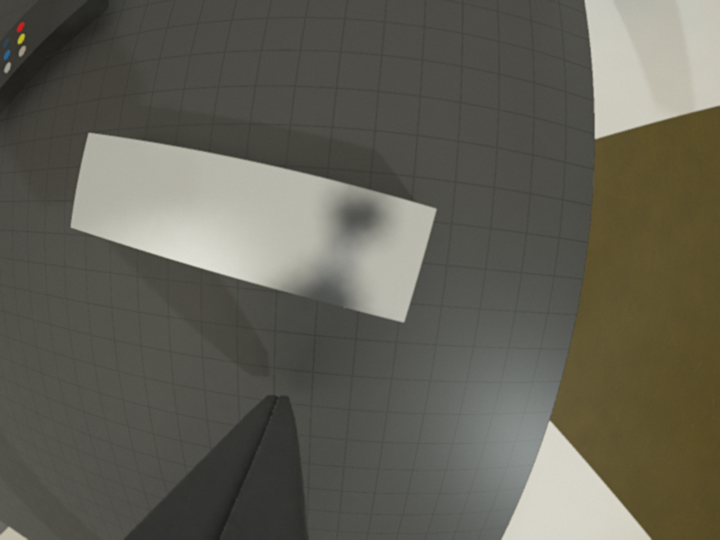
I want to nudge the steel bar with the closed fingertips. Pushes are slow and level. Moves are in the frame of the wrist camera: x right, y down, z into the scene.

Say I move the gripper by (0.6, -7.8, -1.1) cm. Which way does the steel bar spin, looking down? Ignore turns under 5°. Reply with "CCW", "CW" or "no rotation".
CCW

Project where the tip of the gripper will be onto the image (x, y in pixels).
(284, 229)
